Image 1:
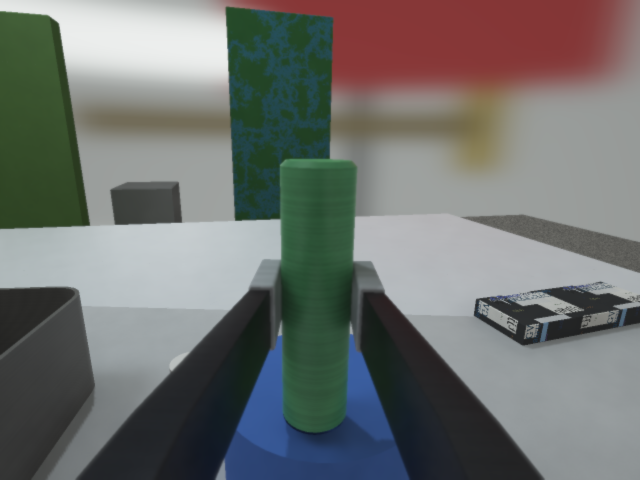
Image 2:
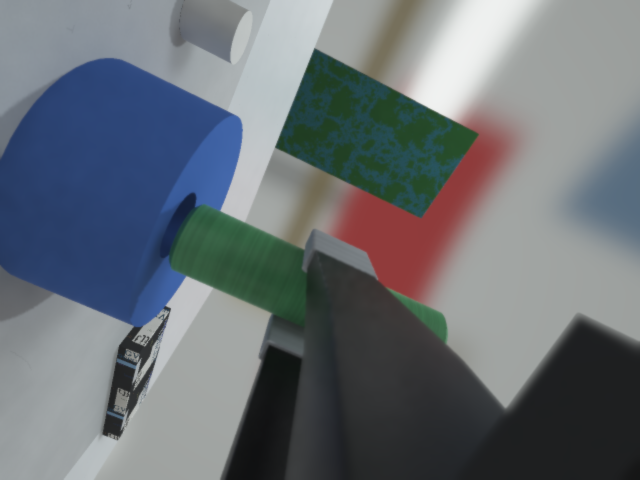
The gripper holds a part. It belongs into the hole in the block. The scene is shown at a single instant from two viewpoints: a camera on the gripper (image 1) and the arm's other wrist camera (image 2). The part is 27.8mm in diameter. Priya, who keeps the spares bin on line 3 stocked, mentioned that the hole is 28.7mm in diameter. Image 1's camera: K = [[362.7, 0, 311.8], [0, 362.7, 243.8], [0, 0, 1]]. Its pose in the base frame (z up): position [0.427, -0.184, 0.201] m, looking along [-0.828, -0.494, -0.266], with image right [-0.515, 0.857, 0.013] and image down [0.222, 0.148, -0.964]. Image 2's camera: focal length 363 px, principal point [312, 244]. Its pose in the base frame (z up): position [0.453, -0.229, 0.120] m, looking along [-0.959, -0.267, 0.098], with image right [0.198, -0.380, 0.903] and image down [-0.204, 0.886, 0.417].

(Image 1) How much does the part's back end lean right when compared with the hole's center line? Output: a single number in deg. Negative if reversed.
0
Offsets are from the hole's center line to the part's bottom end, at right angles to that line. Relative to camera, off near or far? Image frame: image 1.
Near
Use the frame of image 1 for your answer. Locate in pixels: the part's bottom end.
[314, 411]
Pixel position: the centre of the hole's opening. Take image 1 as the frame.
[314, 410]
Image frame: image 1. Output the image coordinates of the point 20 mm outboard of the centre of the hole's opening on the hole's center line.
[314, 372]
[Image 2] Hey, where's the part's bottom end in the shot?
[184, 234]
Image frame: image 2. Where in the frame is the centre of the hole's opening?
[179, 225]
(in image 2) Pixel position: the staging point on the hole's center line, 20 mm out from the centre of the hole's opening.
[225, 246]
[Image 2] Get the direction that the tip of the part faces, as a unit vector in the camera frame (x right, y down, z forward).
[-0.90, -0.42, -0.10]
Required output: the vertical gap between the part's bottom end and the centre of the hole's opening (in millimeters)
5.0 mm
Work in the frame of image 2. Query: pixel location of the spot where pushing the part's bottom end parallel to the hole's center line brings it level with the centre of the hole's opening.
[172, 229]
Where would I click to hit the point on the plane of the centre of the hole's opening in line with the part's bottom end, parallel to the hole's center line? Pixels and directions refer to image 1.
[314, 421]
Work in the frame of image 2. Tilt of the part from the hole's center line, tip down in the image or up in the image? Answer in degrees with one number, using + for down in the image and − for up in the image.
0
